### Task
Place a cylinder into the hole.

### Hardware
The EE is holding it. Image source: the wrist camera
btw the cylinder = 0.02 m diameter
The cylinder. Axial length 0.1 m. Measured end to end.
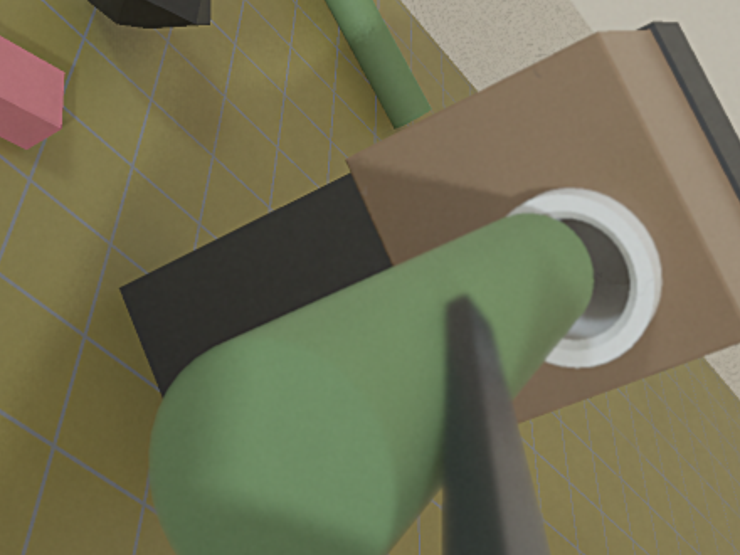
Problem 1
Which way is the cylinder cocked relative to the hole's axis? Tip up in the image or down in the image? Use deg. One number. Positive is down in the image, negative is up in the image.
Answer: 4
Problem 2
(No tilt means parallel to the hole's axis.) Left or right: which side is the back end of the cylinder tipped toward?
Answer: Right
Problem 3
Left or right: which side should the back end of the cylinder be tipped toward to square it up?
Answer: Left
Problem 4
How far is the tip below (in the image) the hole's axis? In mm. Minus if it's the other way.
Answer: -2
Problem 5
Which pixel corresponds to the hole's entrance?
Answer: (566, 280)
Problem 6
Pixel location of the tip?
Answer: (530, 274)
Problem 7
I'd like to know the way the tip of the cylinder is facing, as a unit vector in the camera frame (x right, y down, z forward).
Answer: [0.34, 0.07, 0.94]
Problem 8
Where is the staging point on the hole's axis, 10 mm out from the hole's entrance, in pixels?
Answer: (551, 294)
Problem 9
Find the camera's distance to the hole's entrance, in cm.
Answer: 18.5 cm
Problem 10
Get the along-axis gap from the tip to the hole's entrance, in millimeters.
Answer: 8 mm
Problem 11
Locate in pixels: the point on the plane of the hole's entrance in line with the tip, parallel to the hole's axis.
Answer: (543, 264)
